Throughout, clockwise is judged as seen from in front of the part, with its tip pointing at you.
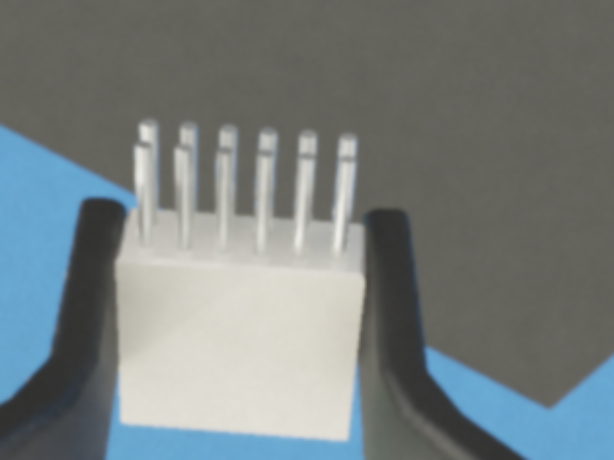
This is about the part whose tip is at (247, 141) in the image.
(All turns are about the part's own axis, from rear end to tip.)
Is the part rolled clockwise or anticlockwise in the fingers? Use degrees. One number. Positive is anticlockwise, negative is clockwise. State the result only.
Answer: -3

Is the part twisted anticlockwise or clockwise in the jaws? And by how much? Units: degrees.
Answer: 3° clockwise
